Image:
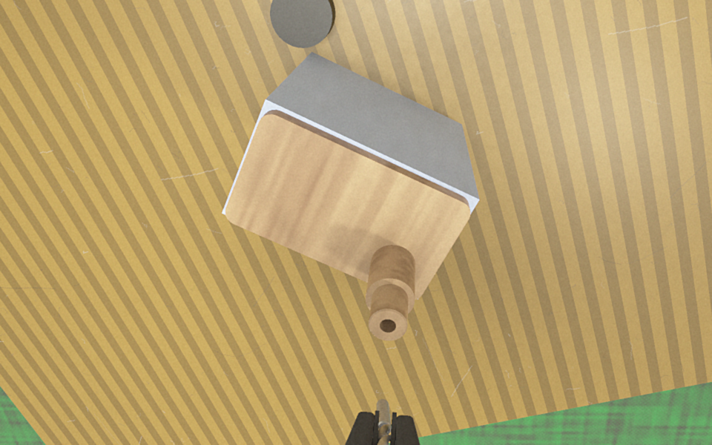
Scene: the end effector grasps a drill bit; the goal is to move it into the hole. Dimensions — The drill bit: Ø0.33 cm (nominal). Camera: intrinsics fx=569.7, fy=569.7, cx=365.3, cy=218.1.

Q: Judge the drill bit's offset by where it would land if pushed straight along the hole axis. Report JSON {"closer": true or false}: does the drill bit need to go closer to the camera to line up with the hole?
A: {"closer": true}

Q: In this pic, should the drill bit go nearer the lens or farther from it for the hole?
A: Nearer

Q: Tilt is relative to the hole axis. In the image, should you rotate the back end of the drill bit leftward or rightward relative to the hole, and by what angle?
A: Leftward, 2°

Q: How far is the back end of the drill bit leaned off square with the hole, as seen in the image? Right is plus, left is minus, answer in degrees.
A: 2°

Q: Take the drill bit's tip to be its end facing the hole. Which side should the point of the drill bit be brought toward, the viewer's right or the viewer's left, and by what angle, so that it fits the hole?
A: The viewer's right, 2°

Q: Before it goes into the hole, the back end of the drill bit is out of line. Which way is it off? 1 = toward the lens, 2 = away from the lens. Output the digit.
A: 1

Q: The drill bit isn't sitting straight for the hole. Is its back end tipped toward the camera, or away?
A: Toward

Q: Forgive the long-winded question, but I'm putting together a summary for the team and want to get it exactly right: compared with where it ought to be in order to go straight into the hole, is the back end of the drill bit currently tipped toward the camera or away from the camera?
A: Toward
